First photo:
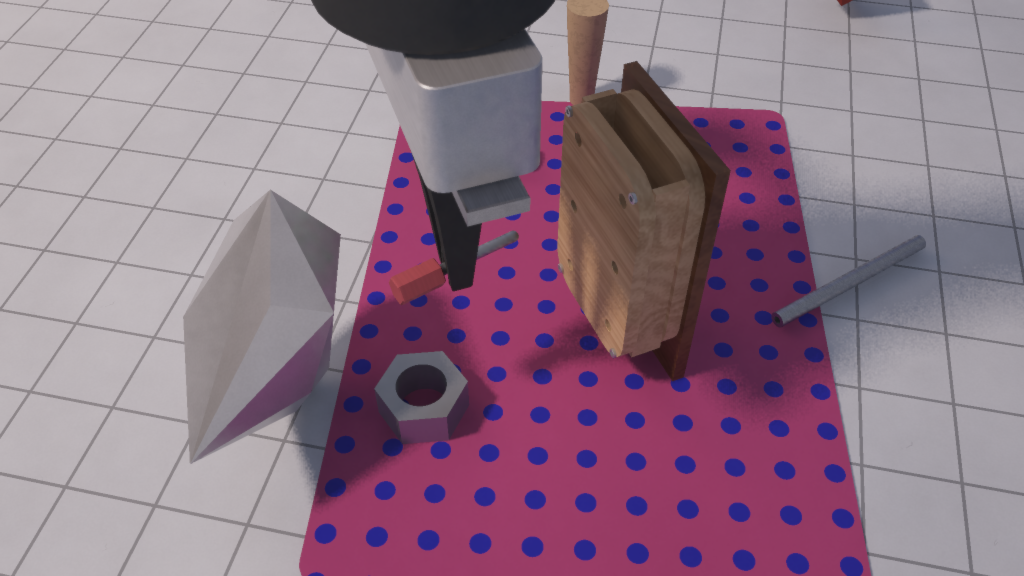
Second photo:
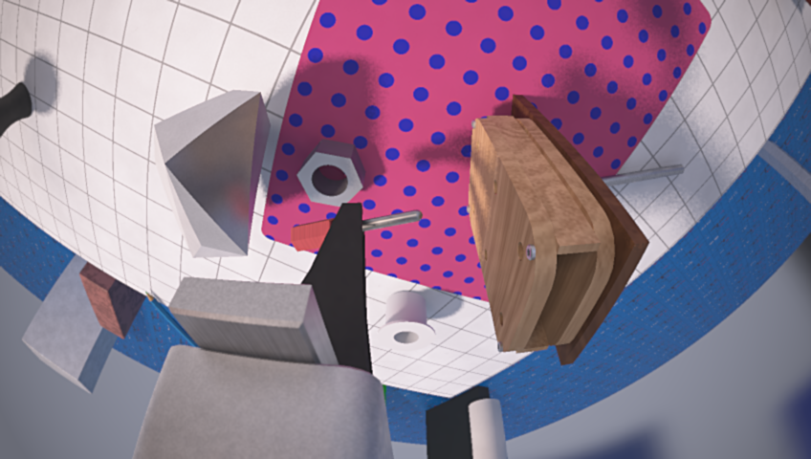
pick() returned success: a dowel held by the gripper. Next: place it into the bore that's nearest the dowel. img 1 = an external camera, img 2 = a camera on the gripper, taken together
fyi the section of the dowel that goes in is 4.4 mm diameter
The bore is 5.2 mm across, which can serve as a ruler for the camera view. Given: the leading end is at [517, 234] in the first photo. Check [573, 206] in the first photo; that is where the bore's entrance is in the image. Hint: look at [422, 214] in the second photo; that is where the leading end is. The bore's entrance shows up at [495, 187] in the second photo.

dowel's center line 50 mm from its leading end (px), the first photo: [401, 289]
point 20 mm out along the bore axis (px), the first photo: [527, 220]
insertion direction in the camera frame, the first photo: [0.92, -0.29, 0.25]
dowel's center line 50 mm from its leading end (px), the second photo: [301, 237]
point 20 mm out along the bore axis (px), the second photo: [441, 189]
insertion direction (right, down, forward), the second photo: [1.00, -0.05, -0.04]
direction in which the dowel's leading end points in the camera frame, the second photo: [0.97, -0.18, -0.15]
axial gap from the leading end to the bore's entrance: 27.5 mm
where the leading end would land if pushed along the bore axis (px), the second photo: [494, 211]
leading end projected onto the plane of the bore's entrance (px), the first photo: [583, 214]

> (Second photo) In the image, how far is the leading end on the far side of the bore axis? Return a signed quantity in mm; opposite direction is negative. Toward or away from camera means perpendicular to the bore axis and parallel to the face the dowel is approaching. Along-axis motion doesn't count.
+2.2

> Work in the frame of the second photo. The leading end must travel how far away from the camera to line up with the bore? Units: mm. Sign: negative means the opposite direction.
-2.2

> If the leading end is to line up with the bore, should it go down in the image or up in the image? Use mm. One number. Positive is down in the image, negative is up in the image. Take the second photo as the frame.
-9.0

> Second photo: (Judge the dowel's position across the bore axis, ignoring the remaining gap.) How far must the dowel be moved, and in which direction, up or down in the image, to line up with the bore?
9.0 mm up

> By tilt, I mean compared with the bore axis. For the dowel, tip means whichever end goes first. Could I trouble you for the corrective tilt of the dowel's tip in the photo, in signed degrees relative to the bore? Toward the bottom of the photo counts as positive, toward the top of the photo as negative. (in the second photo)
+8°

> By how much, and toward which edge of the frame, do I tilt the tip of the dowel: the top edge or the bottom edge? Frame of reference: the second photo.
8° toward the bottom edge

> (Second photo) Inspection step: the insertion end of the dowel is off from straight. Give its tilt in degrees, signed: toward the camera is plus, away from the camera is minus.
6°
